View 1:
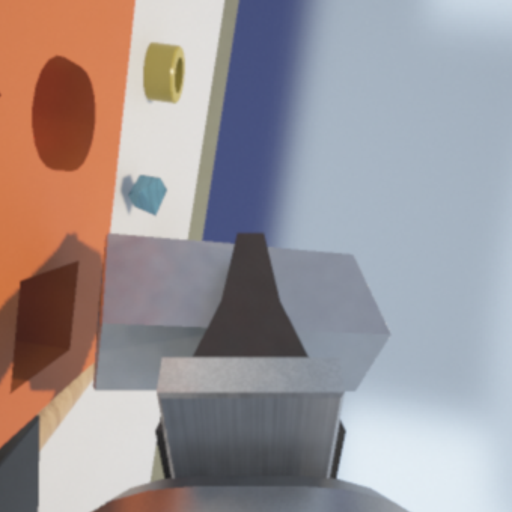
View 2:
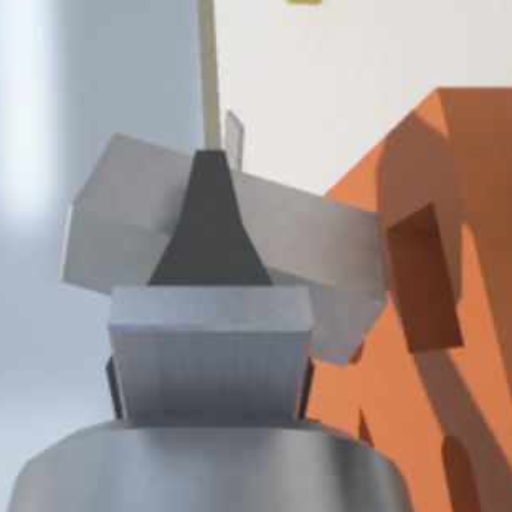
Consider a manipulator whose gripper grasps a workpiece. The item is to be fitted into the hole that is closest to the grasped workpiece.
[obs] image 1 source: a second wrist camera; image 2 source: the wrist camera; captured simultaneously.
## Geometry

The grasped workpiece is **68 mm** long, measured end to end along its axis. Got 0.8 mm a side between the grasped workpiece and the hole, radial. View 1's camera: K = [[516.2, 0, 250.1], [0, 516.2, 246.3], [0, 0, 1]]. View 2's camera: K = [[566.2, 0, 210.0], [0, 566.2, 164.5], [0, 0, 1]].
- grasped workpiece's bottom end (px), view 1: [99, 309]
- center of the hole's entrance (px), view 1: [48, 319]
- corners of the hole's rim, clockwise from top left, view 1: [20, 280], [79, 260], [70, 349], [9, 394]
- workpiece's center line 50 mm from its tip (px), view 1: [295, 318]
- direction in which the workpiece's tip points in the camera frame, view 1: [-0.96, -0.08, -0.28]
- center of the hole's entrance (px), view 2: [419, 281]
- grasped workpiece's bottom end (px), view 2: [362, 288]
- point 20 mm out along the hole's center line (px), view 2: [337, 285]
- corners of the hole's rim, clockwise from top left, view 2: [385, 230], [433, 201], [465, 347], [407, 353]
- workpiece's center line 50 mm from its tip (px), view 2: [159, 225]
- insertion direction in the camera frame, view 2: [0.99, -0.02, 0.16]
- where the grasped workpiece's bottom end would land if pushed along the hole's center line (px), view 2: [410, 285]
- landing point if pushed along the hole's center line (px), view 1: [49, 301]
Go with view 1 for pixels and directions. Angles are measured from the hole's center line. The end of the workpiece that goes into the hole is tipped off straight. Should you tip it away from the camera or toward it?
away
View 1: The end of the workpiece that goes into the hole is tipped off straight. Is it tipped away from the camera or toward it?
toward
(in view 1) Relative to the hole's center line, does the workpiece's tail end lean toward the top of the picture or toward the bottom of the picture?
up
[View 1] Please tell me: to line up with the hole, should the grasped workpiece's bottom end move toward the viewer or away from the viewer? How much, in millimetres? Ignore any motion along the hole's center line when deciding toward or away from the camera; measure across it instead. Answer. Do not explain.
away, 1.7 mm
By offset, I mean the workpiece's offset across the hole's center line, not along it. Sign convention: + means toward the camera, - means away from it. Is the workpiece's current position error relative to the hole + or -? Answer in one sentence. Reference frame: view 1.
The error is +.
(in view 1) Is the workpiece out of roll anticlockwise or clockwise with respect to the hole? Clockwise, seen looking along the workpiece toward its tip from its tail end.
anticlockwise
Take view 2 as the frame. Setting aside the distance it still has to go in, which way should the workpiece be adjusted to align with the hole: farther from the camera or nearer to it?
Nearer
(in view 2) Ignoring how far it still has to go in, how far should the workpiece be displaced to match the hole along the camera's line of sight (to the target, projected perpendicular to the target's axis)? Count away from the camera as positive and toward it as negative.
-4.6 mm
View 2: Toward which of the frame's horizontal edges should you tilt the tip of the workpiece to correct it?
Toward the top edge
